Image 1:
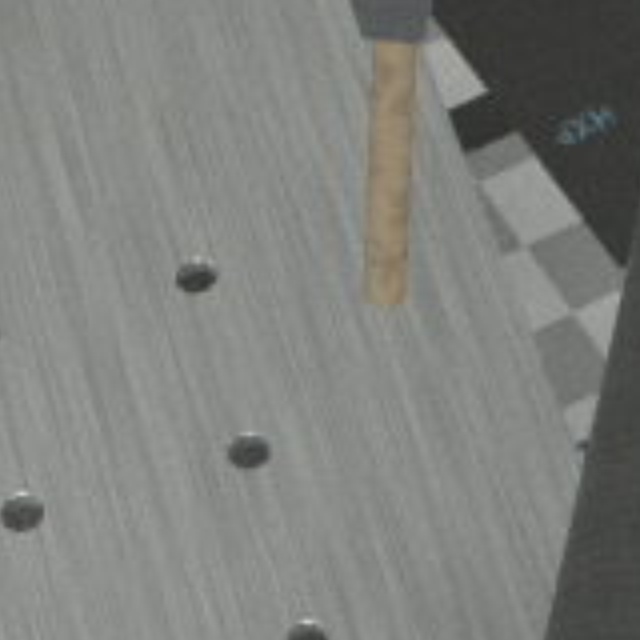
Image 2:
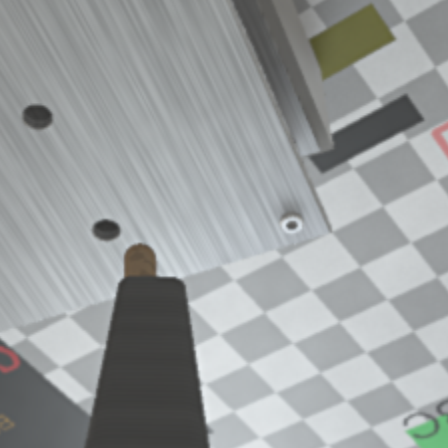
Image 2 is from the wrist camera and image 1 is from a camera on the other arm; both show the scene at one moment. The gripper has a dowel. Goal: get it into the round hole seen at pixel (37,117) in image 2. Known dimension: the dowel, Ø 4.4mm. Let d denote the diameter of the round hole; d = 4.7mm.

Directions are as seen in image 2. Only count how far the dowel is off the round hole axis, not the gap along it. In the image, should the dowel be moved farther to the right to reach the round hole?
No

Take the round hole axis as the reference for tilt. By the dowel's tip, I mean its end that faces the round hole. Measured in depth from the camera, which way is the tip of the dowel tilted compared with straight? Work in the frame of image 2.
Away from the camera

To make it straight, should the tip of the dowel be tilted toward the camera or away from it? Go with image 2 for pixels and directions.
The tip should be tilted 20° toward the camera.

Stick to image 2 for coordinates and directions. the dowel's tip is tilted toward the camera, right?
no
